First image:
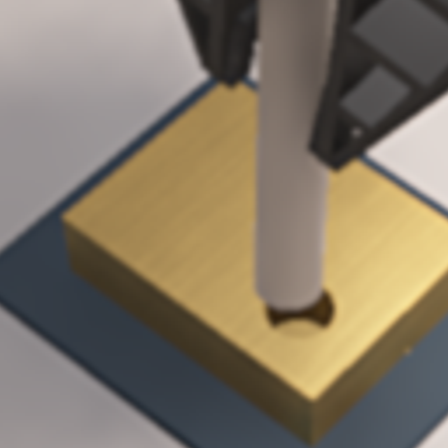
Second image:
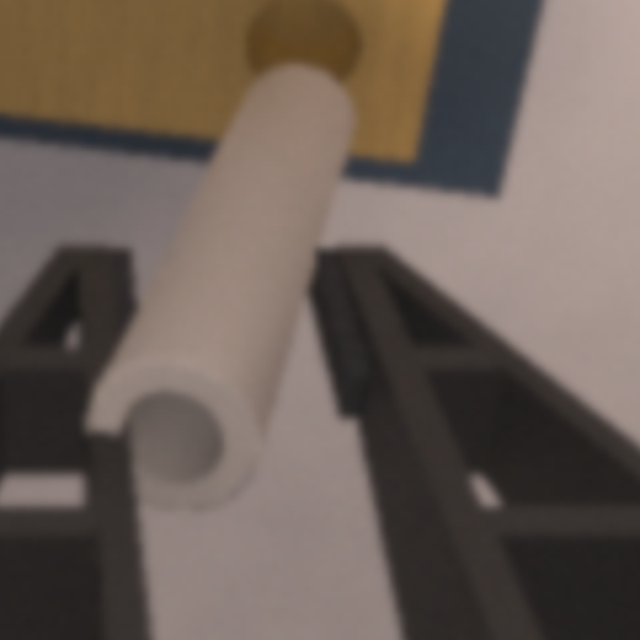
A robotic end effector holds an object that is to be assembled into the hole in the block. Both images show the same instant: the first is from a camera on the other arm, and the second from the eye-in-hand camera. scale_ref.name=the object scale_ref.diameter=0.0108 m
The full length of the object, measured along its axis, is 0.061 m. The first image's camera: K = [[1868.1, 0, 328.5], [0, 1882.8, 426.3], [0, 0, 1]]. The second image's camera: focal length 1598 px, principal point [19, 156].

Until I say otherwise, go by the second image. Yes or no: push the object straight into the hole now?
No. Tilt the object's back end 6° right and 11° to the far side, pivoting on its tip. Move the object 3.1 mm to the near side. Then guide it straight in.
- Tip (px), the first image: [288, 286]
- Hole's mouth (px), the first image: [300, 309]
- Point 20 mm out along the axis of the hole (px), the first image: [301, 230]
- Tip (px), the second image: [296, 119]
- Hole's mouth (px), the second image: [302, 45]
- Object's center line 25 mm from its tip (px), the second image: [258, 217]
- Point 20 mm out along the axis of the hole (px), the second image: [297, 148]
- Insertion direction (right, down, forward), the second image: [0.17, -0.51, 0.84]
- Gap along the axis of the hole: 9.3 mm
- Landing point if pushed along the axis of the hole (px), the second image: [299, 73]
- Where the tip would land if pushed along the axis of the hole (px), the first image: [287, 321]
